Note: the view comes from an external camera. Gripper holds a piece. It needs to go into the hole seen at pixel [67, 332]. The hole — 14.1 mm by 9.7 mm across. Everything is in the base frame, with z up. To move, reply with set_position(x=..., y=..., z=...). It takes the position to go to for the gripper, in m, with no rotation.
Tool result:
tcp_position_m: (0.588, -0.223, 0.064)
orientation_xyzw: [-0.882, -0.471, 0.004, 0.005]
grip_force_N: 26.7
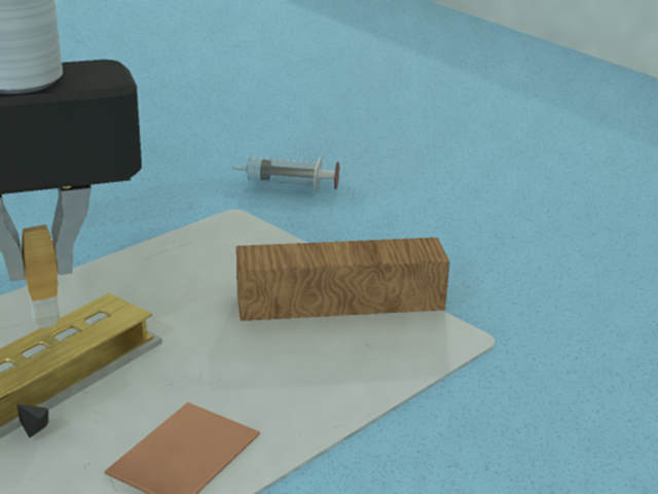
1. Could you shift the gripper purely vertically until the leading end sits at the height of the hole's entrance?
set_position(x=0.588, y=-0.223, z=0.059)
